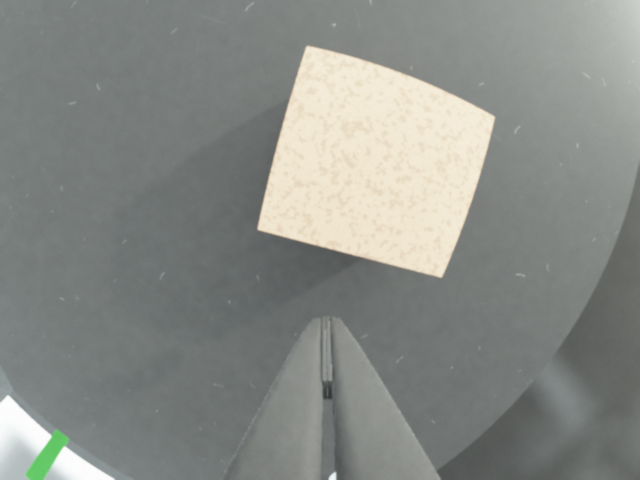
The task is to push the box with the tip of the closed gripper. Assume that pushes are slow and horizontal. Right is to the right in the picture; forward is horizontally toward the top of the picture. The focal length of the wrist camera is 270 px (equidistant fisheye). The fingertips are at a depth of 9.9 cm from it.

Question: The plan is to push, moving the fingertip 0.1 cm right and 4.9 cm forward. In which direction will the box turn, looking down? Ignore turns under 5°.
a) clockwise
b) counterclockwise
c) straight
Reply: a

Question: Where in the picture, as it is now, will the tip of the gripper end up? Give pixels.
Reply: [329, 193]

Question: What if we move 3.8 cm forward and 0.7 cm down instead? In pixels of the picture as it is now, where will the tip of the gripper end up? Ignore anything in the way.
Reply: [326, 223]

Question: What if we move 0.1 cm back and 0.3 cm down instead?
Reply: [325, 323]
